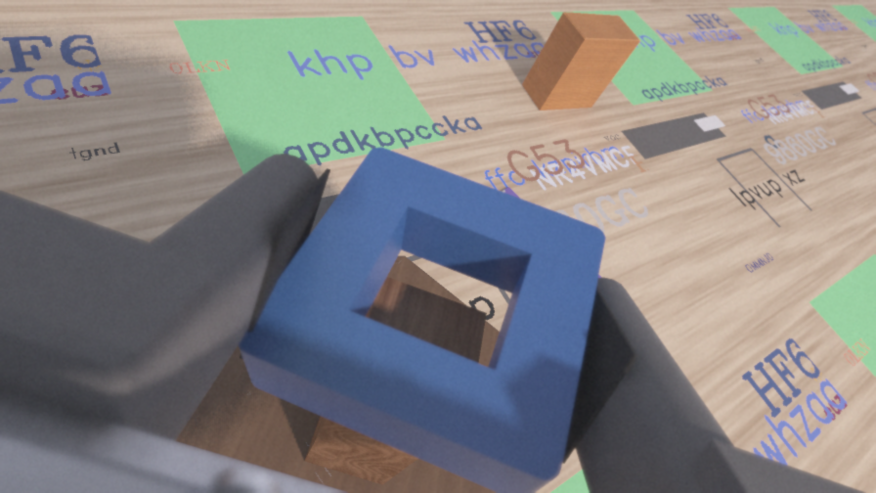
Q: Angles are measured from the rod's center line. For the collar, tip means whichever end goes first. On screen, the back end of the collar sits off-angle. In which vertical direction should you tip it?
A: Down
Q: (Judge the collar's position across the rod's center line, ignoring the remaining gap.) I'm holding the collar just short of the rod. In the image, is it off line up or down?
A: up
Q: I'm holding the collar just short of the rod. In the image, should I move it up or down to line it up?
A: down
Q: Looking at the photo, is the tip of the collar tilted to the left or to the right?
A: To the right.
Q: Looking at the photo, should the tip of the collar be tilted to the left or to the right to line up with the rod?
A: To the left.
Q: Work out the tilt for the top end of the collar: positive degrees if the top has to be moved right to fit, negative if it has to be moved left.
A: +10°
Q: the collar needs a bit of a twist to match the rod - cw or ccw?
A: ccw
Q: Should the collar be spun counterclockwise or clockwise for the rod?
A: Counterclockwise
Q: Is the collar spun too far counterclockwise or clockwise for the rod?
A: Clockwise
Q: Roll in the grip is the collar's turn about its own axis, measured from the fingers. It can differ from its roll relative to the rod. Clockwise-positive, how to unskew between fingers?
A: -9°
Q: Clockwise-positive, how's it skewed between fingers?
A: +9°
